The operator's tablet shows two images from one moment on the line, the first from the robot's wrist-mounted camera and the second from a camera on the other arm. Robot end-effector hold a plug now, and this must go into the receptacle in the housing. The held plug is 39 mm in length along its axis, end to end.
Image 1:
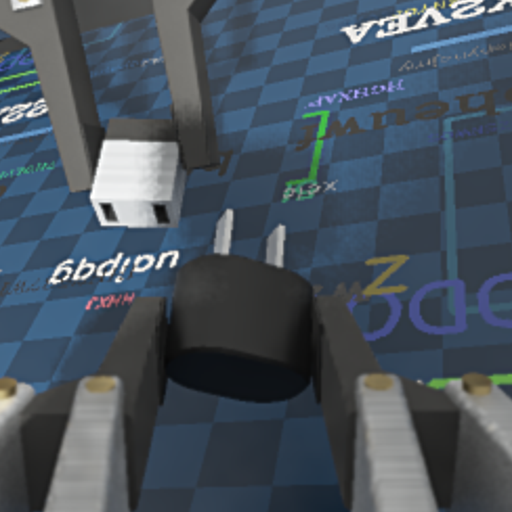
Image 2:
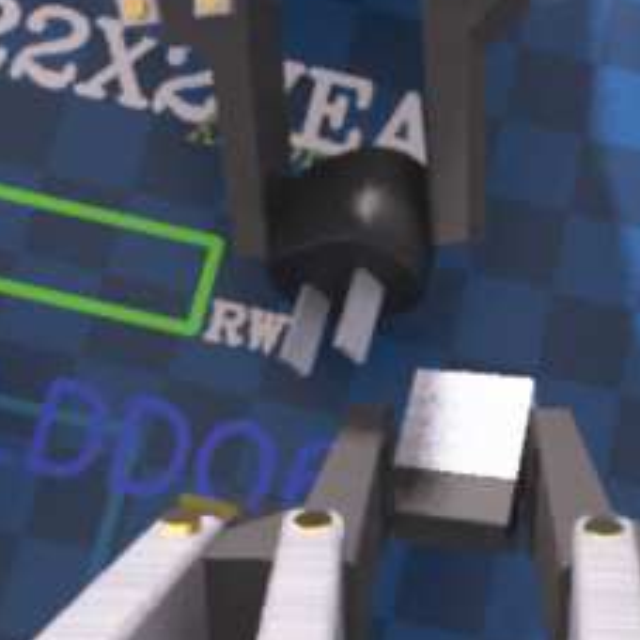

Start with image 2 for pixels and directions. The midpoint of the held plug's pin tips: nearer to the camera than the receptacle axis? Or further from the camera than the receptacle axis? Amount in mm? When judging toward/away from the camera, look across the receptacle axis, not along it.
further, 7.7 mm
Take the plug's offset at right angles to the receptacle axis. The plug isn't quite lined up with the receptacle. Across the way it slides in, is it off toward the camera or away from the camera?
away
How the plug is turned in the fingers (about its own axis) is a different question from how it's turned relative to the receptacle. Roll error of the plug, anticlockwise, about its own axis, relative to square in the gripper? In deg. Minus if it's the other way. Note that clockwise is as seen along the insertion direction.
-22
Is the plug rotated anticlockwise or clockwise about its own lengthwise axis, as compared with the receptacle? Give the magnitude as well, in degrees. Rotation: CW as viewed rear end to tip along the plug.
clockwise, 26°
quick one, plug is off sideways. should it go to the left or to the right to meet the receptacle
to the right
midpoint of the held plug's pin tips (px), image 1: (251, 223)
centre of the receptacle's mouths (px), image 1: (135, 213)
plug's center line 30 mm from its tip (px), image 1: (239, 340)
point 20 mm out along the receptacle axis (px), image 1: (120, 285)
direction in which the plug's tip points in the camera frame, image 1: [0.09, -0.86, 0.51]
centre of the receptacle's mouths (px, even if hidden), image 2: (478, 392)
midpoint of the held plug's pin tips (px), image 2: (320, 361)
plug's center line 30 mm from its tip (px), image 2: (361, 228)
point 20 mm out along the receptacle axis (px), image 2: (498, 295)
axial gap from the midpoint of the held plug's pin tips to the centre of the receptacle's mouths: 2.5 mm
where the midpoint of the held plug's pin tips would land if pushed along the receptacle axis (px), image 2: (316, 373)
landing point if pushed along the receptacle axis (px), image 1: (252, 214)
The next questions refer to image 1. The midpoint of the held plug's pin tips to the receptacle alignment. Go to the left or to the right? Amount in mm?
left, 27.2 mm
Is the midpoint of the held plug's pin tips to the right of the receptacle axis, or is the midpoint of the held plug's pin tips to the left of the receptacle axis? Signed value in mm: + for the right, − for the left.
27.2
